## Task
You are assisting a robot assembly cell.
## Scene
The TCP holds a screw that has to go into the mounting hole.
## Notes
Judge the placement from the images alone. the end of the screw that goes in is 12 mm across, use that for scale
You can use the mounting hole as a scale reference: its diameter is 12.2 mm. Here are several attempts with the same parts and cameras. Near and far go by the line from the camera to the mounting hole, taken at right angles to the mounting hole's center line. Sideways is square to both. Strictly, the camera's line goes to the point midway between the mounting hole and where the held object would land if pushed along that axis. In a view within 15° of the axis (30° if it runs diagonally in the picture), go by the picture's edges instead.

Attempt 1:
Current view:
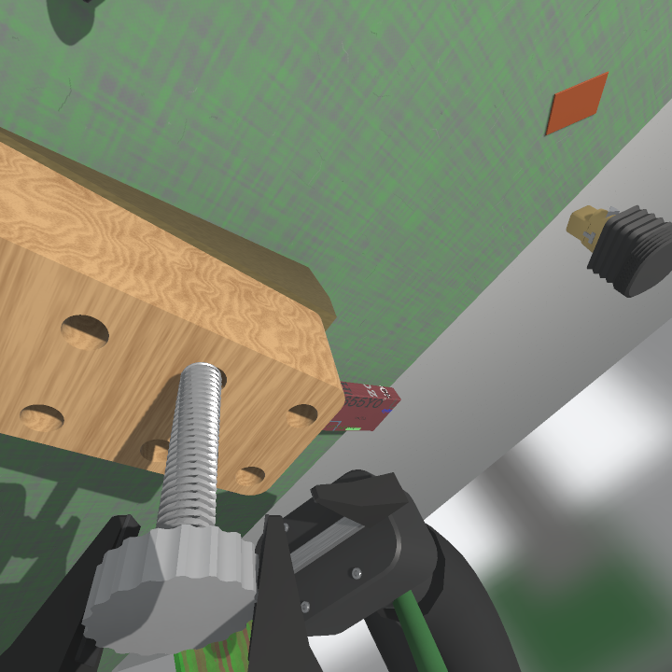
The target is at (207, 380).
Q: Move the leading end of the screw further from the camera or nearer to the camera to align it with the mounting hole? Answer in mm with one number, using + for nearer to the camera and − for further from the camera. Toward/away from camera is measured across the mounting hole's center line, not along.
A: -7.4
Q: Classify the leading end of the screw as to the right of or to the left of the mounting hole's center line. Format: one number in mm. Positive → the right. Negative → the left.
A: -2.0
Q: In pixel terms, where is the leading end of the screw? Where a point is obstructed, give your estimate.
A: (201, 376)
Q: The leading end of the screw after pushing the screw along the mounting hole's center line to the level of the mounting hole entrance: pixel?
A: (203, 361)
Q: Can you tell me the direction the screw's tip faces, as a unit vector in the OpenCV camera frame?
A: [-0.20, -0.56, 0.80]

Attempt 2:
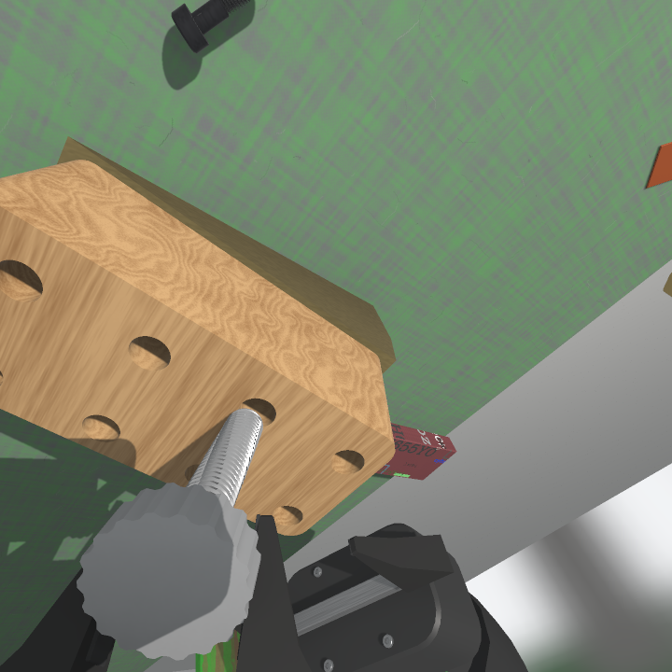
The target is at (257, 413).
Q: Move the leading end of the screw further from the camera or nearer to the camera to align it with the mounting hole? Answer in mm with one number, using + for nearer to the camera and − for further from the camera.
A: 4.0
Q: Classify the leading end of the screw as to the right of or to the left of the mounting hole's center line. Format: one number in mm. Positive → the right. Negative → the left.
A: -2.8
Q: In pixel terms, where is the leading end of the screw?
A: (245, 424)
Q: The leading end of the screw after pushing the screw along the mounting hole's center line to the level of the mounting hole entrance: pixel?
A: (246, 420)
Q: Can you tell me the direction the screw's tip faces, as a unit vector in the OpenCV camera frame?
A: [-0.02, -0.21, 0.98]

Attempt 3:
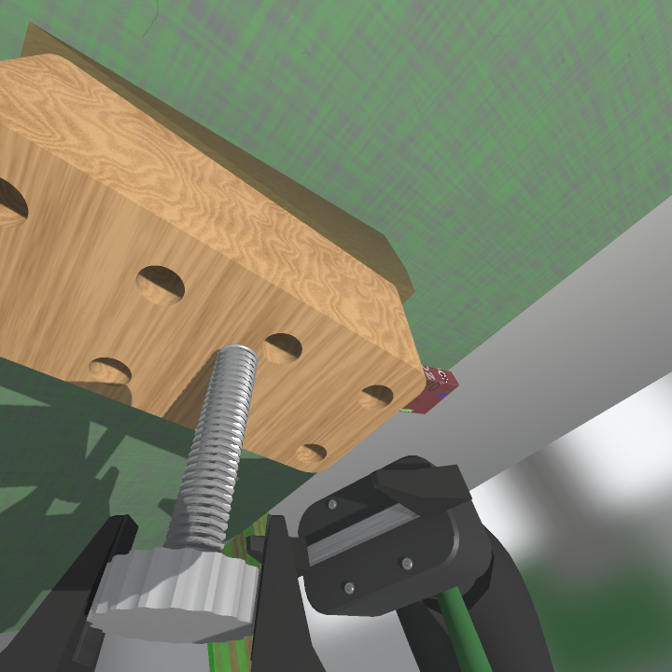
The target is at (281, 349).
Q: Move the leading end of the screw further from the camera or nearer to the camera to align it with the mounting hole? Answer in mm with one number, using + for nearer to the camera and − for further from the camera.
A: 2.9
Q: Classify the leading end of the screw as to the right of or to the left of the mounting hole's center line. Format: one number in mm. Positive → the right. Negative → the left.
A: -12.3
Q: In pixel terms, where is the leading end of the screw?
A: (238, 357)
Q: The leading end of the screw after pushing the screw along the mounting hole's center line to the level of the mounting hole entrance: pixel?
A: (239, 351)
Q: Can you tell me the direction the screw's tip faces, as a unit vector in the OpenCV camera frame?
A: [0.00, -0.69, 0.72]

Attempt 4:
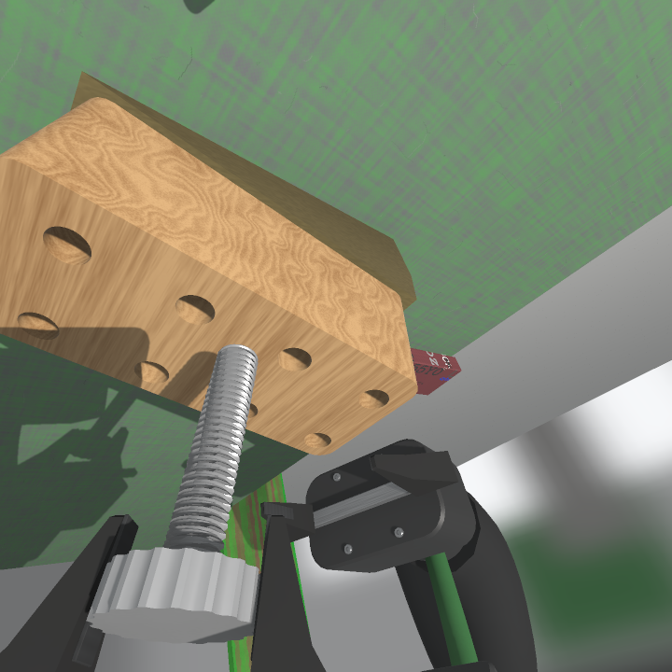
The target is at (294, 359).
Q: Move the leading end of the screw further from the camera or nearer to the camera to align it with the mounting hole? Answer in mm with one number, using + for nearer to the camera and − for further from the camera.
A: -15.2
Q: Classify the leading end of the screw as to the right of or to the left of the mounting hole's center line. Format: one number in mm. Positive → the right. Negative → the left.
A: -17.7
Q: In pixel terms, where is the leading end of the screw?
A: (238, 357)
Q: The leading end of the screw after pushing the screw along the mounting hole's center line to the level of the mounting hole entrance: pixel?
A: (246, 320)
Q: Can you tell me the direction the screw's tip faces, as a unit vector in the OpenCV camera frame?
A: [0.00, -0.69, 0.72]

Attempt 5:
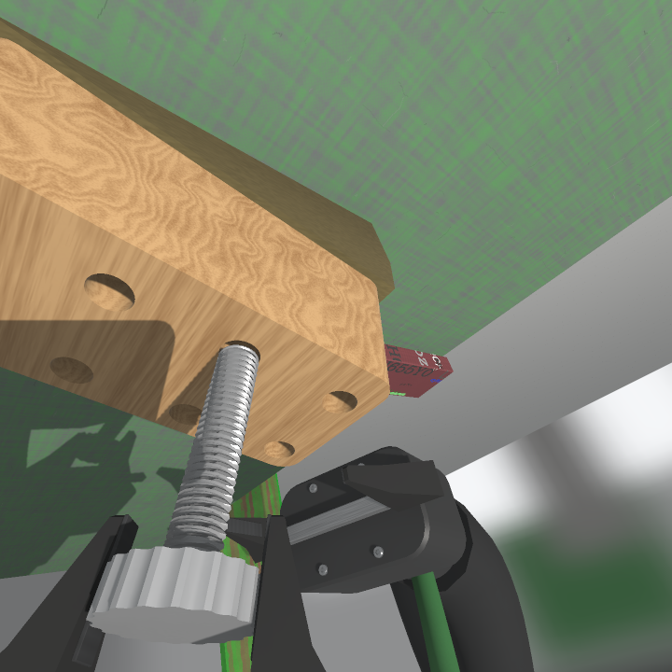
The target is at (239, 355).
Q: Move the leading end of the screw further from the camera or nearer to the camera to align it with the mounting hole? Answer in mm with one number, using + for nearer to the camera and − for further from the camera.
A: 0.0
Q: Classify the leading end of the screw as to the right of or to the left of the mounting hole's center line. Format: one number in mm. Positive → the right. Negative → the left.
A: 0.0
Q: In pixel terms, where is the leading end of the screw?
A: (239, 358)
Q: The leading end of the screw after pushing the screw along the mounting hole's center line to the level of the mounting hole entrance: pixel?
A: (239, 355)
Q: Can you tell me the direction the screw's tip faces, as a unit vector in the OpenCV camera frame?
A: [0.00, -0.69, 0.72]

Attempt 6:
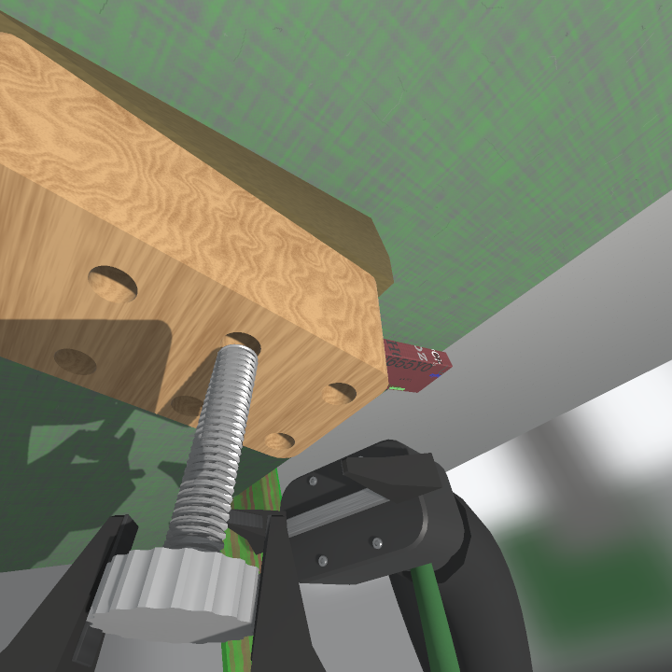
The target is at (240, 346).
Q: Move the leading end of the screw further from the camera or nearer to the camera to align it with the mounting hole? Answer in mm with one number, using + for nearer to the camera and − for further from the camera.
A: 0.0
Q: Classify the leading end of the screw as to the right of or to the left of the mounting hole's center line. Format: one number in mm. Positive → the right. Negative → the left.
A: 0.0
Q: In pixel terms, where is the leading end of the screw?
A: (238, 357)
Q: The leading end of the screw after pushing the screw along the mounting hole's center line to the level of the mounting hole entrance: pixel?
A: (240, 346)
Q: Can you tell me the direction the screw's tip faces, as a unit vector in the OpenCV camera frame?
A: [0.00, -0.69, 0.72]

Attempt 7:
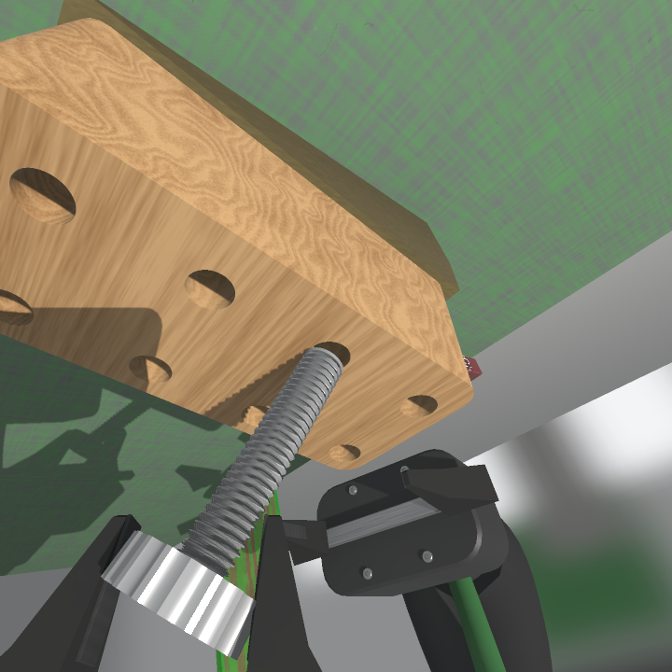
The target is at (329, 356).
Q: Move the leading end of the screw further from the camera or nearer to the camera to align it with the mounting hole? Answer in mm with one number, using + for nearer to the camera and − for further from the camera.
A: -0.7
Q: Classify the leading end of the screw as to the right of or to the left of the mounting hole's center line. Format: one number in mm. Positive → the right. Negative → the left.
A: -1.3
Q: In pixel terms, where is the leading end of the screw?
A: (324, 361)
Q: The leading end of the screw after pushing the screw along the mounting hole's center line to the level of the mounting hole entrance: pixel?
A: (324, 355)
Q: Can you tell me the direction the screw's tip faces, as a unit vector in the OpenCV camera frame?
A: [0.42, -0.68, 0.61]

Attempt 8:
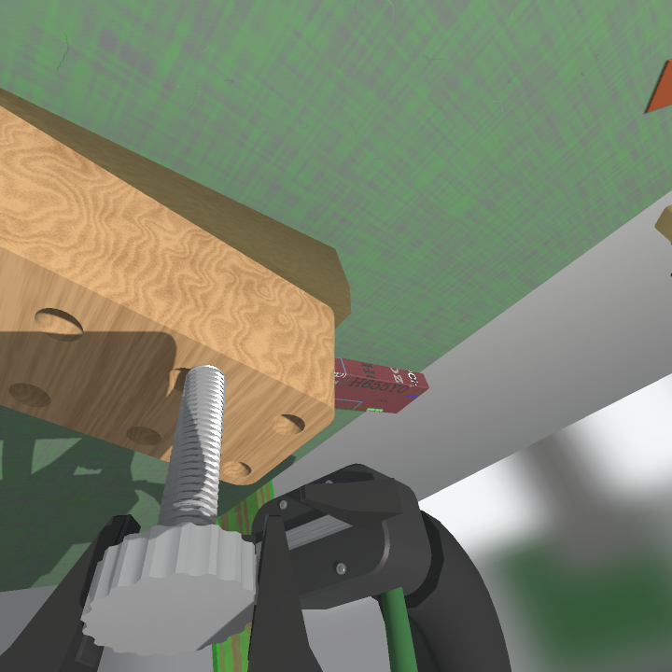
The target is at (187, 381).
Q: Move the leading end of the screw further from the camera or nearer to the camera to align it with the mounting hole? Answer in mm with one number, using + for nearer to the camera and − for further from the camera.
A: -5.6
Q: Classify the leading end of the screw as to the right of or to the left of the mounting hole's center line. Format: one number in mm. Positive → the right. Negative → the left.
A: 5.1
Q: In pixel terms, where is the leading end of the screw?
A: (206, 379)
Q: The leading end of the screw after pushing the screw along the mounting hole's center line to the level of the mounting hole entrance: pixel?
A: (207, 374)
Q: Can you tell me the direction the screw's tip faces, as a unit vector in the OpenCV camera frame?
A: [-0.18, -0.54, 0.82]
